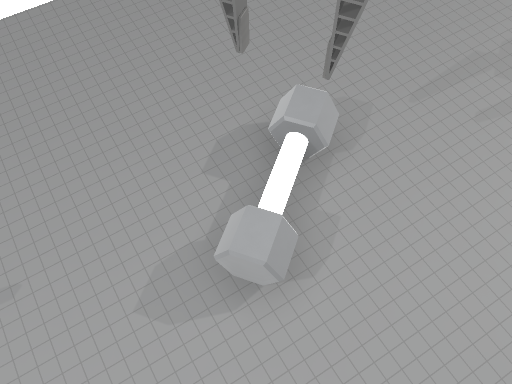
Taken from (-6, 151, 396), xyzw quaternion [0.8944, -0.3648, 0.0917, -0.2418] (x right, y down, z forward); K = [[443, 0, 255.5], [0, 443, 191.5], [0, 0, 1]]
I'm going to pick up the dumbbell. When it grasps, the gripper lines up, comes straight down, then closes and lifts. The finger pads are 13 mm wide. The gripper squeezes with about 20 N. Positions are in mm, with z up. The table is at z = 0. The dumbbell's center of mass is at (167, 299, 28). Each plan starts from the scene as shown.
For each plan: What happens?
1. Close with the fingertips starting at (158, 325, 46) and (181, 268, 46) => The fingers miss it, and close on air.
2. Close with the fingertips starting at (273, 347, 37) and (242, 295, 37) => It slips out of the fingers as they lift.
